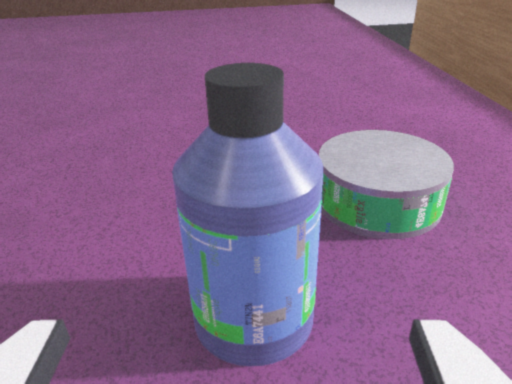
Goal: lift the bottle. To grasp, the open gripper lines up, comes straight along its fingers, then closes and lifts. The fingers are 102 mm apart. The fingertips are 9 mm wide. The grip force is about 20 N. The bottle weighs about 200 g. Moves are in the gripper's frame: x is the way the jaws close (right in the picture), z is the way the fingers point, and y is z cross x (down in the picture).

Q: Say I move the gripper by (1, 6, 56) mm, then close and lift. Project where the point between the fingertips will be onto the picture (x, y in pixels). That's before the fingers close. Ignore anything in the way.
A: (247, 229)

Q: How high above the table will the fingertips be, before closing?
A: 60 mm

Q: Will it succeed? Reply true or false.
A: true

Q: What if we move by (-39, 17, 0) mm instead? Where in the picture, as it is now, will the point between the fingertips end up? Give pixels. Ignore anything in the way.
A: (118, 363)

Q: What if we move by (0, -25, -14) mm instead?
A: (228, 304)

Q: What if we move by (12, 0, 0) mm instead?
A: (276, 328)
